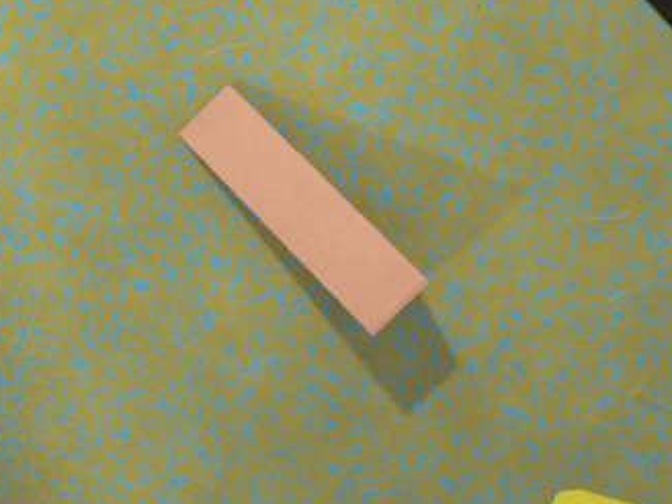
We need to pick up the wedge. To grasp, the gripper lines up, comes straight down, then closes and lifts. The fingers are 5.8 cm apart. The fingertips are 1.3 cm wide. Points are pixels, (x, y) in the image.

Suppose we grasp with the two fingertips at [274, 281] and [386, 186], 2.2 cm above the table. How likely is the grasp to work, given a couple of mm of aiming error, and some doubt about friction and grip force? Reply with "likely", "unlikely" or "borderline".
likely
